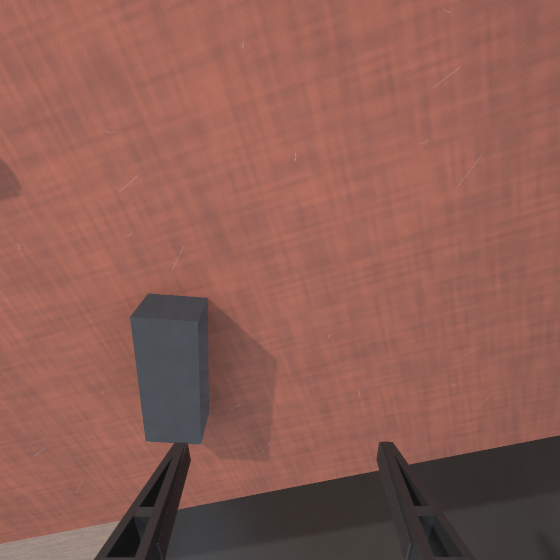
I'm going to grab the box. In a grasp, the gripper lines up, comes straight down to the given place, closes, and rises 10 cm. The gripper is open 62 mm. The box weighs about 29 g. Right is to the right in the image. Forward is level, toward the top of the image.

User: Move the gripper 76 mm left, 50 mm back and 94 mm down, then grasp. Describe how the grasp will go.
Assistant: It's held firmly, and lifts cleanly.

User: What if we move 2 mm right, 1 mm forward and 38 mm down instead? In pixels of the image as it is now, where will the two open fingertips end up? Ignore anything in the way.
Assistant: [215, 371] and [359, 370]

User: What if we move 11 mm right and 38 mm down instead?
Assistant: [235, 373] and [379, 372]

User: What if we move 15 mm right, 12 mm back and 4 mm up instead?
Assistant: [235, 485] and [420, 484]

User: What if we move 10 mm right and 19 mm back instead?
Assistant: [225, 488] and [400, 488]

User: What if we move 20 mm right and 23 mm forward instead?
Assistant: [246, 399] and [452, 398]

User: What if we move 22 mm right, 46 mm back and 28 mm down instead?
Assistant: [263, 466] and [398, 466]
